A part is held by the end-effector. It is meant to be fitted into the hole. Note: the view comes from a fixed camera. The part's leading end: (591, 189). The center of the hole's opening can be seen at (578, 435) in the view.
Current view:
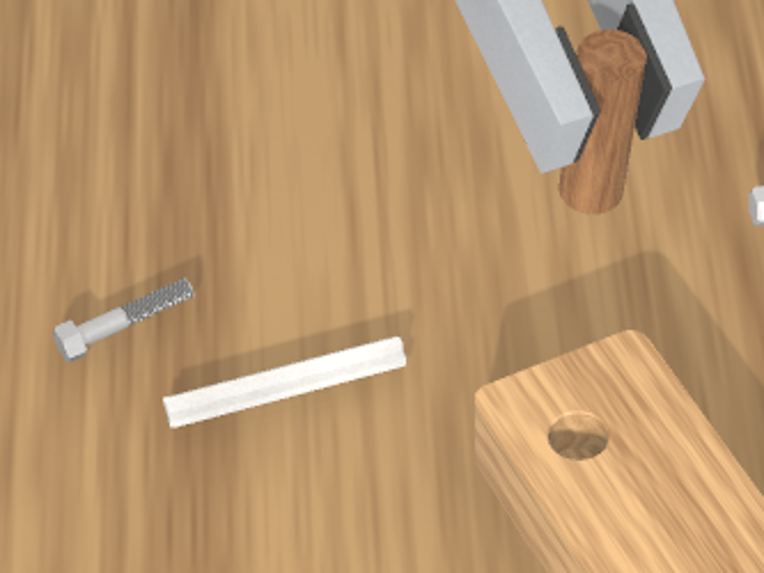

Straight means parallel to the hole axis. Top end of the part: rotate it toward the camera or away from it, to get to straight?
Away
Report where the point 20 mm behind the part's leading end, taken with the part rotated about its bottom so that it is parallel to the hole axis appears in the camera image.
(595, 107)
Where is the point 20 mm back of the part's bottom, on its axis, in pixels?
(602, 115)
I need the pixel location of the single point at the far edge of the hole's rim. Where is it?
(579, 412)
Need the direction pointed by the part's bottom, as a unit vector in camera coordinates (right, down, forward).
[-0.04, 0.49, 0.87]
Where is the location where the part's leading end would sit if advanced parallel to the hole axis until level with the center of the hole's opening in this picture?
(578, 435)
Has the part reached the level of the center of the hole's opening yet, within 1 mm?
no
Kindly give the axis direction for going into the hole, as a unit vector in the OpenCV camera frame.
[0.02, 0.57, 0.82]
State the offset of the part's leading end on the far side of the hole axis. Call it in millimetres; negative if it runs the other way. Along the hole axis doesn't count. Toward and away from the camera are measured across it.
0
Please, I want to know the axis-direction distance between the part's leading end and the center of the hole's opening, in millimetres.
71
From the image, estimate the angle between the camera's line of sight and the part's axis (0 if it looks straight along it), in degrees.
40
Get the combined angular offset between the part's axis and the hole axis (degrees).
6
